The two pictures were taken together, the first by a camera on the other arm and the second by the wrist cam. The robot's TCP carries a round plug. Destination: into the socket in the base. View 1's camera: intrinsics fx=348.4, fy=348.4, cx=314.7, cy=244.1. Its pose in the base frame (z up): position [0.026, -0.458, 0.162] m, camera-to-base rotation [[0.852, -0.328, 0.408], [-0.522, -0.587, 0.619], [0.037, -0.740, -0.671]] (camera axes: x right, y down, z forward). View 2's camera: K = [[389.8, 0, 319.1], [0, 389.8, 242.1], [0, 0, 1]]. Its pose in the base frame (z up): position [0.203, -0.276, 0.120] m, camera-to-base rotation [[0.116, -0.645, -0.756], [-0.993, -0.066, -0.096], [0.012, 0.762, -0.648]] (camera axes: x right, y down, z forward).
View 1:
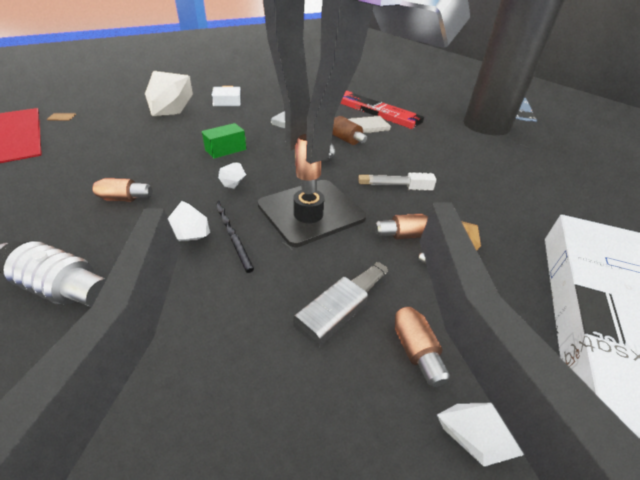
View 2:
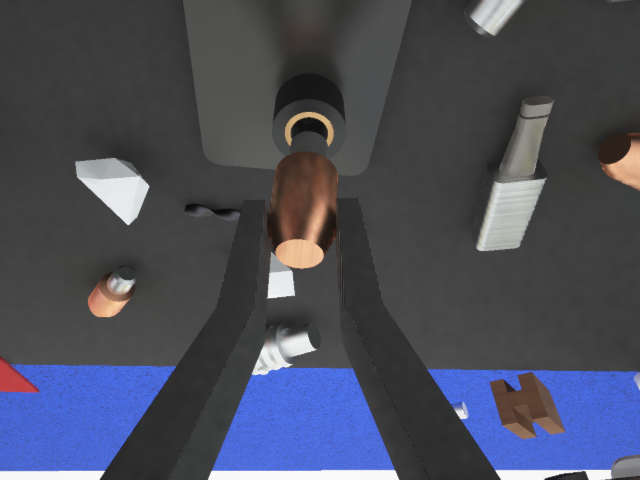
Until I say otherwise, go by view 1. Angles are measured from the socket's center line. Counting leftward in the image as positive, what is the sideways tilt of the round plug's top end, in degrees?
3°
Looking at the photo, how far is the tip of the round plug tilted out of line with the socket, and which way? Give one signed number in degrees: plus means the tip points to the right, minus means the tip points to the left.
3°
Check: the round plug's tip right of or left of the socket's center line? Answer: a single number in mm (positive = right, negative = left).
0
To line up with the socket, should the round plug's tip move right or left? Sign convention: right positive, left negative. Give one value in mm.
0
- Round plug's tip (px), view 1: (309, 191)
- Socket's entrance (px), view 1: (309, 197)
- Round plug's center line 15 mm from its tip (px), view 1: (308, 172)
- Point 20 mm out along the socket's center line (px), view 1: (309, 172)
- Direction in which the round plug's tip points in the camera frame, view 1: [0.02, 0.75, 0.66]
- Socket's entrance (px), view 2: (309, 134)
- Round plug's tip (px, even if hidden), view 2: (309, 143)
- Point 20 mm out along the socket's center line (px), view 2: (308, 177)
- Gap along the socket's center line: 5 mm
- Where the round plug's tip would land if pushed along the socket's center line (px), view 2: (309, 134)
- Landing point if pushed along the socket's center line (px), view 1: (309, 197)
